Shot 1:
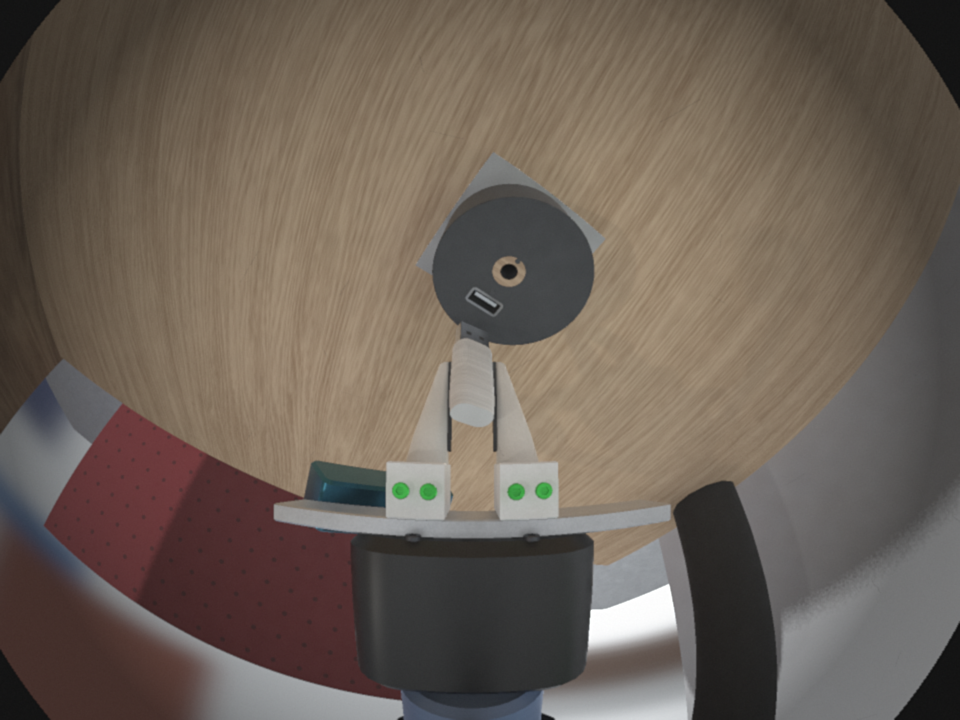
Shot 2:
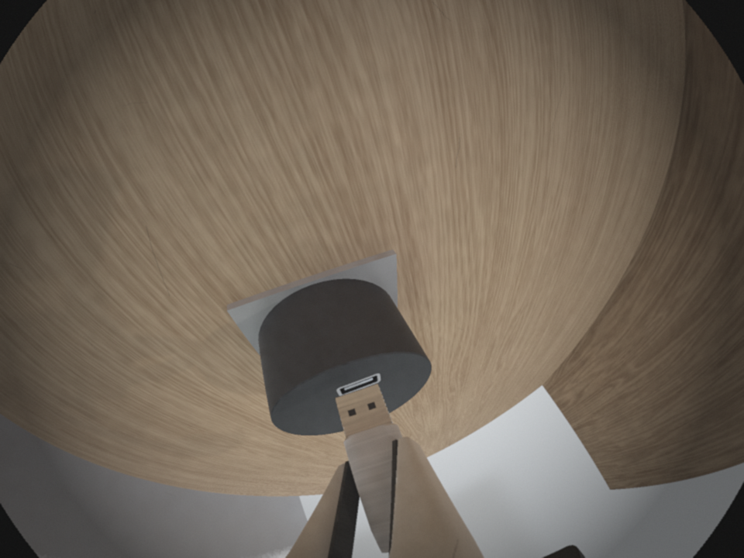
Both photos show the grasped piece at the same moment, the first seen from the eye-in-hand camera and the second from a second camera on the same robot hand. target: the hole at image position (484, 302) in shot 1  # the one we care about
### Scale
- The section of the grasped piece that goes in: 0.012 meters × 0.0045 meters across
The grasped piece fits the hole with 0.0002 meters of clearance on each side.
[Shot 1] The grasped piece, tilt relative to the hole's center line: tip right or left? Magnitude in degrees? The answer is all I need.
3° left
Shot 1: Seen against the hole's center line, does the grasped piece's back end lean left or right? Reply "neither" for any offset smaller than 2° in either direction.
Right
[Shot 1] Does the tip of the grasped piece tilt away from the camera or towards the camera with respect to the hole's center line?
Towards
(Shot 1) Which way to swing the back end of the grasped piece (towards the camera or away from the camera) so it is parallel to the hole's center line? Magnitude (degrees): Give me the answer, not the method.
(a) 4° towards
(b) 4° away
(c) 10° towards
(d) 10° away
a
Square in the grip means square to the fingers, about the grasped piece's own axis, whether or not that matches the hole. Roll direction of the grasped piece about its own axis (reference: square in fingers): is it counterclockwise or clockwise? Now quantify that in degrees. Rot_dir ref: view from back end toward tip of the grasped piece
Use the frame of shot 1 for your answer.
28° clockwise
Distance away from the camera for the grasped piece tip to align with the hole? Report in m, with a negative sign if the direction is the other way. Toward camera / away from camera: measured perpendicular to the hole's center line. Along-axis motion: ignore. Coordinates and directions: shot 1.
-0.0093
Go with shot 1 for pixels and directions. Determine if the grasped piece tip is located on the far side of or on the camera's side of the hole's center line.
Far side
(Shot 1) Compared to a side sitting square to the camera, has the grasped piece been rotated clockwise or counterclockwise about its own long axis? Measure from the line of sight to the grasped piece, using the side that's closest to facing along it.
Clockwise
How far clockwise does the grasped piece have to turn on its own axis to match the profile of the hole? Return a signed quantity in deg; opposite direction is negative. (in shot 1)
6
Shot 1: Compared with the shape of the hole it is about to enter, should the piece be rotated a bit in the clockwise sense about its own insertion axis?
Yes
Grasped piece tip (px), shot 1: (472, 331)
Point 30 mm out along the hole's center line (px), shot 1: (482, 346)
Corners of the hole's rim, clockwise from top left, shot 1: (474, 289), (501, 305), (493, 314), (467, 298)
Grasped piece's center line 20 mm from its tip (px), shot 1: (472, 365)
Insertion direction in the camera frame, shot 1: [0.05, -0.62, 0.78]
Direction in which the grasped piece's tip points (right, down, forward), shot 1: [0.00, -0.67, 0.74]
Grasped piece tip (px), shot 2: (357, 393)
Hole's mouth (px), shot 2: (359, 385)
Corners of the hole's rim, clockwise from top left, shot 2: (339, 388), (377, 374), (378, 381), (342, 394)
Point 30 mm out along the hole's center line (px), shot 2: (397, 472)
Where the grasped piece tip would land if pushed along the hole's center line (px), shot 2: (349, 373)
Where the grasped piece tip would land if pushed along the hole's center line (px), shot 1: (473, 322)
